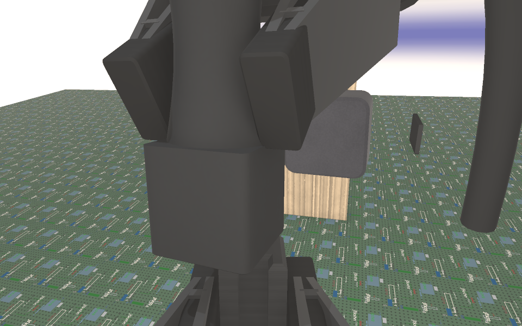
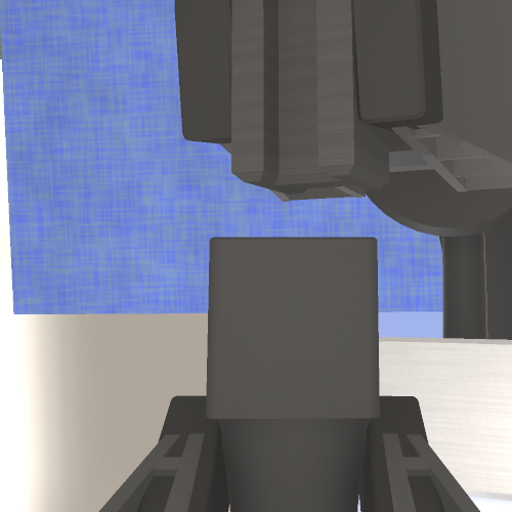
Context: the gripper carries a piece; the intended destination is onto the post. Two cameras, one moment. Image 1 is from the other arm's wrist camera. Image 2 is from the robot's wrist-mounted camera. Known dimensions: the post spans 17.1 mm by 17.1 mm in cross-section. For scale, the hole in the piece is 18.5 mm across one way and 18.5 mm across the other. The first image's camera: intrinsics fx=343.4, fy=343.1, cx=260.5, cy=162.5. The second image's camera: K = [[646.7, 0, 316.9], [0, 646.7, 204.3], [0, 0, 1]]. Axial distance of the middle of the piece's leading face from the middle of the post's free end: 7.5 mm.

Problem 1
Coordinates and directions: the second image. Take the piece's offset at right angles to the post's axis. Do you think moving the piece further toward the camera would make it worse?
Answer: No

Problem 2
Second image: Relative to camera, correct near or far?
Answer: Near

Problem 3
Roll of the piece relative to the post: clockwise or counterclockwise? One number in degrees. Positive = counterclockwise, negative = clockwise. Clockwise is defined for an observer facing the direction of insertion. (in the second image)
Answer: -22

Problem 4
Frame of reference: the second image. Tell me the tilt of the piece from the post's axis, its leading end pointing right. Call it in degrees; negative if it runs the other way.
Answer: 1

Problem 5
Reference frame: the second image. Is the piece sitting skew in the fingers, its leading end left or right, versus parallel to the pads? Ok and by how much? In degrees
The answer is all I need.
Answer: 0°

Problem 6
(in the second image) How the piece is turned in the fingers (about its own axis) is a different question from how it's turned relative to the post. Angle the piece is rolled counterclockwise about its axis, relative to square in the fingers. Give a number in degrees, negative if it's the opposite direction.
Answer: 0

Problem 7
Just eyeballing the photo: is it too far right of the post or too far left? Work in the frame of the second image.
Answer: It's too far left.

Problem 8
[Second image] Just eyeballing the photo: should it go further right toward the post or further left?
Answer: It should go further right.

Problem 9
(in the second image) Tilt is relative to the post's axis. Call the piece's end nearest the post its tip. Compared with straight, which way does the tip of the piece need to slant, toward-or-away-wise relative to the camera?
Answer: Toward the camera

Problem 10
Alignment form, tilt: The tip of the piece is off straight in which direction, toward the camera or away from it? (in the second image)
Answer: The tip is off straight by 2° away from the camera.
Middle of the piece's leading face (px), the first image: (222, 240)
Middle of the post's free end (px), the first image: (253, 248)
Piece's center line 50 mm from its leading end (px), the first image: (216, 13)
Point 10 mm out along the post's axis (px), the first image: (253, 214)
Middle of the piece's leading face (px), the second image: (295, 243)
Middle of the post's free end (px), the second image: (314, 185)
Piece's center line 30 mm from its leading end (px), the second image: (294, 443)
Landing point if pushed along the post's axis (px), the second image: (294, 195)
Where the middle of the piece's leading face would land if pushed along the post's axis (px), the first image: (223, 268)

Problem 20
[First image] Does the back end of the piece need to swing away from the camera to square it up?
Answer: No

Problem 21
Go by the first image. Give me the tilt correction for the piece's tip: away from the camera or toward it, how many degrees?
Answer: Away from the camera, 2°

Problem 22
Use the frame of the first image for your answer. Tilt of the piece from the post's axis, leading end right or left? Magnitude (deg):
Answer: 0°

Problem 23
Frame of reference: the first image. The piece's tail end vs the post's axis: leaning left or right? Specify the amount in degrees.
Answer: 0°
